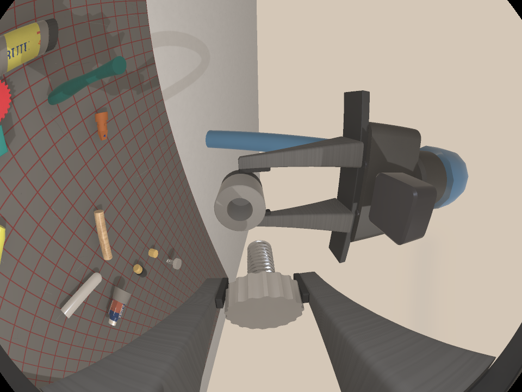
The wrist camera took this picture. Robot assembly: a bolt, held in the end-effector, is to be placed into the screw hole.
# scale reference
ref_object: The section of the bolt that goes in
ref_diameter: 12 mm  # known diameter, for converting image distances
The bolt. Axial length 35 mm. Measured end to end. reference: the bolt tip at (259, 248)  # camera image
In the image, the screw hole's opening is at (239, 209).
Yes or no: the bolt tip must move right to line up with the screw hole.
No
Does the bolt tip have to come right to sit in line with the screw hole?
No
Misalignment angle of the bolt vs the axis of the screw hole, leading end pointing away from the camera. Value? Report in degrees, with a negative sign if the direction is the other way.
-6
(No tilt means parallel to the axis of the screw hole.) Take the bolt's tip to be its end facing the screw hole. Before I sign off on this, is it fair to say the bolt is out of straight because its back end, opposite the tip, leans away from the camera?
Yes
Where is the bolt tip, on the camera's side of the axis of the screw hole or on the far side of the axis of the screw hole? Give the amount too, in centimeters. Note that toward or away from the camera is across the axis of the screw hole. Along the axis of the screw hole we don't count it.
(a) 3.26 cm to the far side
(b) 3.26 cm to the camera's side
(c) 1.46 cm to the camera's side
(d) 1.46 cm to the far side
d
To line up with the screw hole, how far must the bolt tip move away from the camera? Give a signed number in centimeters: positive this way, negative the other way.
-1.46
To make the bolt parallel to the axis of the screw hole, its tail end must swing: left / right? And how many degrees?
0°
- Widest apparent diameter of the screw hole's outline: 26 px
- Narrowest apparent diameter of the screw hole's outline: 23 px
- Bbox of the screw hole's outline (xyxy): [226, 198, 252, 221]
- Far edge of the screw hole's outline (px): (240, 221)
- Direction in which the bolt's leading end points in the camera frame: [-0.06, -0.50, 0.86]
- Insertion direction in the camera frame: [-0.06, -0.40, 0.92]
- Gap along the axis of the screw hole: 1.25 cm
